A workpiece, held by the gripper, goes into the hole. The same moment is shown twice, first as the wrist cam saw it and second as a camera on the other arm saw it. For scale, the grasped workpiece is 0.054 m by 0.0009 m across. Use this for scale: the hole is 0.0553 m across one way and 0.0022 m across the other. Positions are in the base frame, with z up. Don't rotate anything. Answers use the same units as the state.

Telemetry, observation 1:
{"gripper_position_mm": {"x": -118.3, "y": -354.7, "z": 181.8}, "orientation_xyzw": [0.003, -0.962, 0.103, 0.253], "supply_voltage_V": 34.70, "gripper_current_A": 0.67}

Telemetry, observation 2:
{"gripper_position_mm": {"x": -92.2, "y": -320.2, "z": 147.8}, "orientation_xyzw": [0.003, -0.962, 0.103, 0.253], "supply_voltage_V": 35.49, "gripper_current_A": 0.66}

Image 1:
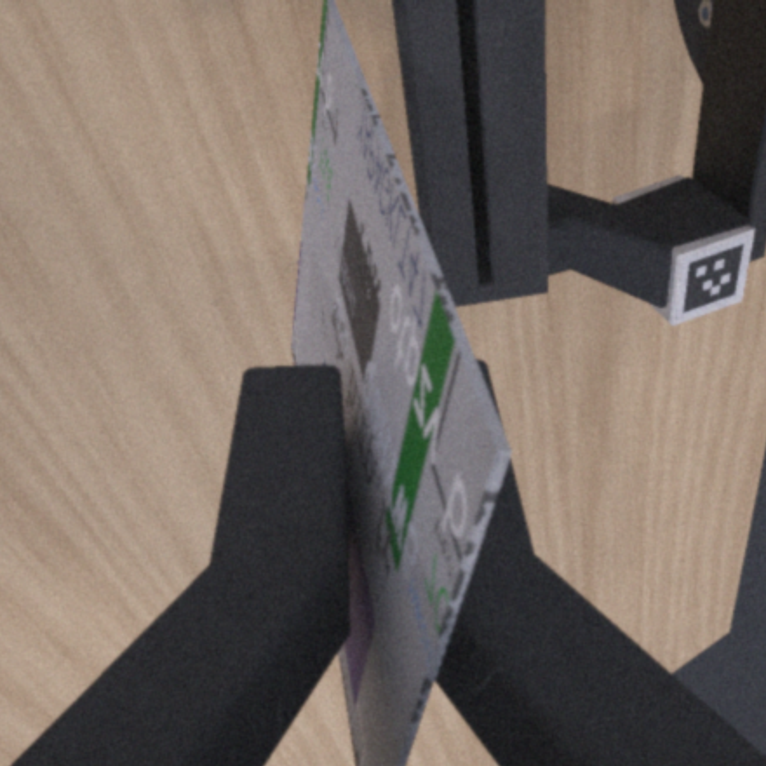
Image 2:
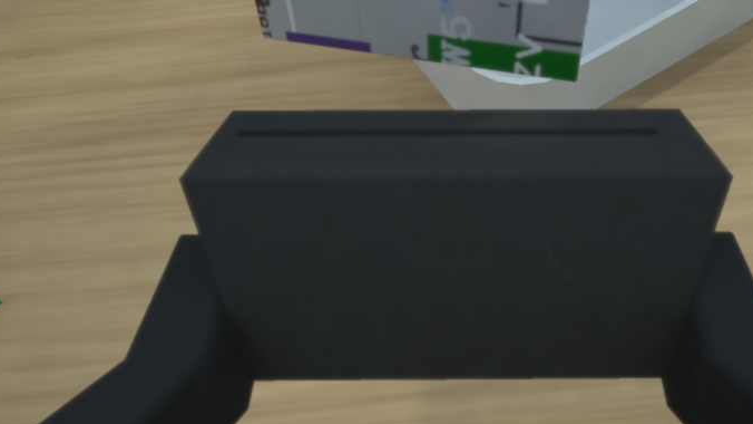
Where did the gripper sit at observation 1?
{"x": -118.3, "y": -354.7, "z": 181.8}

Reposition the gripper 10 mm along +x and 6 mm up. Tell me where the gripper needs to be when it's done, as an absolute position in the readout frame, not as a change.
{"x": -82.2, "y": -320.2, "z": 153.8}
